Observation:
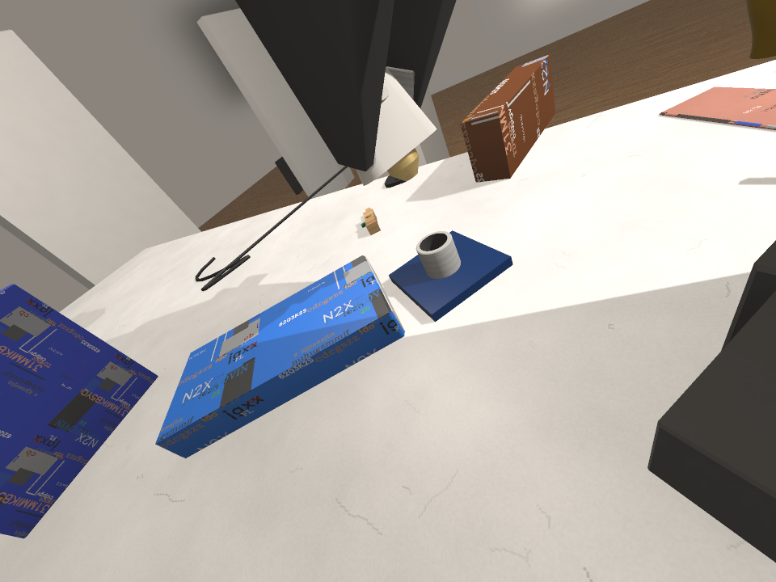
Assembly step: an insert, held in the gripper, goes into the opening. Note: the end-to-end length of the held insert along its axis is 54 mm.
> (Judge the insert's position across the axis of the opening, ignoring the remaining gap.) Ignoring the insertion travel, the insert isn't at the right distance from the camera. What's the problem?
It's too close to the camera.
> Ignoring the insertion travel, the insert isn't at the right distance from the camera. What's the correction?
Move it farther from the camera.
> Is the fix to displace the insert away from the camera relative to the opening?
Yes
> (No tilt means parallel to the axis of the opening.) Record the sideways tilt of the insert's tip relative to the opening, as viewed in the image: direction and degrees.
Right, 10.3°
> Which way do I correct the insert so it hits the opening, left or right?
left
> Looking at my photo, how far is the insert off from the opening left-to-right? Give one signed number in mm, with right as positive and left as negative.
+2 mm
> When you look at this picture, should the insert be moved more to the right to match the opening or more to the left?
left
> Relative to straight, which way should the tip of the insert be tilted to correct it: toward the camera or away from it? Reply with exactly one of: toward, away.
away
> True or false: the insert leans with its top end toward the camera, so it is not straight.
False
